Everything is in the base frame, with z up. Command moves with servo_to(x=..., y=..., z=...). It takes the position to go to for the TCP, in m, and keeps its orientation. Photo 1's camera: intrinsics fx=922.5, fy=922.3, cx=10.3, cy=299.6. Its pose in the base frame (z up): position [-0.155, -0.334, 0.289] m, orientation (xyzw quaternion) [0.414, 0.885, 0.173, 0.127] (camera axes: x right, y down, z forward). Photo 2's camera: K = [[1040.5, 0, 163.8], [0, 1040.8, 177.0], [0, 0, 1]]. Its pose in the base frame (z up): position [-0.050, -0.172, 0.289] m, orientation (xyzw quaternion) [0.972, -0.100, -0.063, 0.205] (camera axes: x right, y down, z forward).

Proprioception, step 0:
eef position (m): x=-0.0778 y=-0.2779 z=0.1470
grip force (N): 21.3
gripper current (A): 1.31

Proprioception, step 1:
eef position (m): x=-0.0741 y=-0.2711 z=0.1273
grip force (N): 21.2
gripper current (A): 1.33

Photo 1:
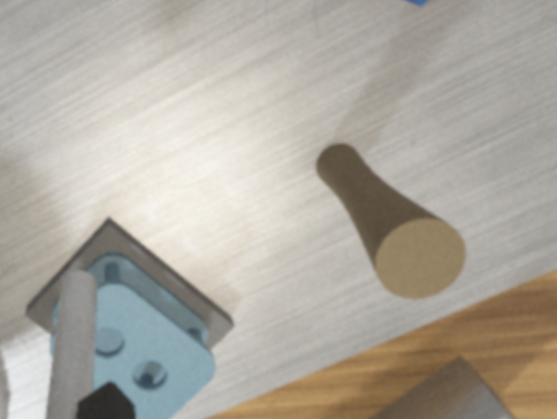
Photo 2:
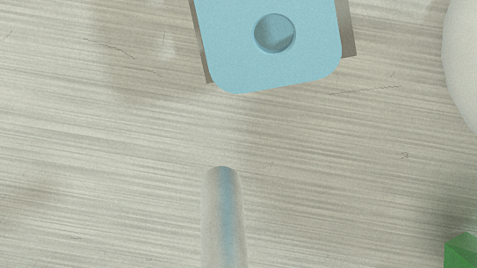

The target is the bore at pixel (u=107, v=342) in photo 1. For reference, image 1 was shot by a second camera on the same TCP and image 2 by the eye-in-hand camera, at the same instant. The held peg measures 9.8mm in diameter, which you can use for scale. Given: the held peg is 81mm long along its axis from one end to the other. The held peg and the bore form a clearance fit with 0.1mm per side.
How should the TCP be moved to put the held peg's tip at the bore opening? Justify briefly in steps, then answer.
Now at x=-0.0741 y=-0.2711 z=0.1273
Move by x=0.0178 y=0.0259 z=-0.0264
x: -0.0741 + 0.0178 = -0.0563
y: -0.2711 + 0.0259 = -0.2452
z: 0.1273 - 0.0264 = 0.1009
Answer: servo_to(x=-0.0563, y=-0.2452, z=0.1009)
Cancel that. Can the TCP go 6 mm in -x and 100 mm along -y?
servo_to(x=-0.0801, y=-0.3711, z=0.1273)
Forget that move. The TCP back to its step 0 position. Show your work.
Now at x=-0.0741 y=-0.2711 z=0.1273
Move by x=-0.0037 y=-0.0068 z=0.0197
x: -0.0741 - 0.0037 = -0.0778
y: -0.2711 - 0.0068 = -0.2779
z: 0.1273 + 0.0197 = 0.1470
Answer: servo_to(x=-0.0778, y=-0.2779, z=0.1470)
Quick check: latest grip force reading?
21.2 N
